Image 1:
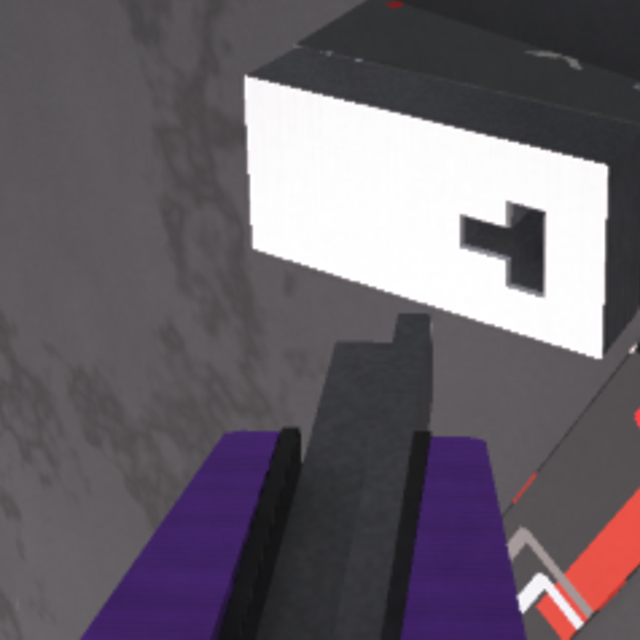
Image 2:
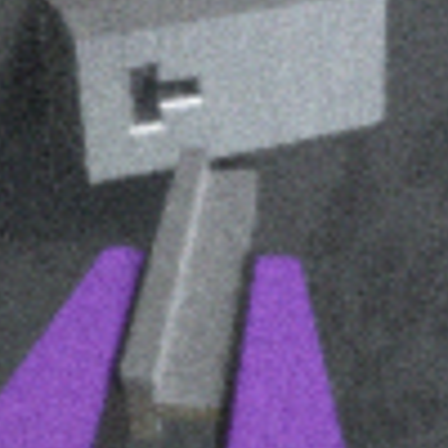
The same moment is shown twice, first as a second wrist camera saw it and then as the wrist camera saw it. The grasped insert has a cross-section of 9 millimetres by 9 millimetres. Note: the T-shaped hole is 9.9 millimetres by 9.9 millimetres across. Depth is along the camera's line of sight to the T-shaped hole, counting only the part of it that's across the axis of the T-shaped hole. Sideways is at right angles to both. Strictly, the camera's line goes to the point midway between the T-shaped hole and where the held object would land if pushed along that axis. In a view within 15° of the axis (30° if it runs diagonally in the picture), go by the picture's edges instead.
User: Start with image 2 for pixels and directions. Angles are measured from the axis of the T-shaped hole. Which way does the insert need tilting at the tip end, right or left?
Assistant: Left

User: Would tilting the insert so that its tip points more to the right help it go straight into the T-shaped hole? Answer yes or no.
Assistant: no

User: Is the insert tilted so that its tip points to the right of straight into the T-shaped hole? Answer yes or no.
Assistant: yes

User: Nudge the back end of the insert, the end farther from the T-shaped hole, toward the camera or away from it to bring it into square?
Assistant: Away from it

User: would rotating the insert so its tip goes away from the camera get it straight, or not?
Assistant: no
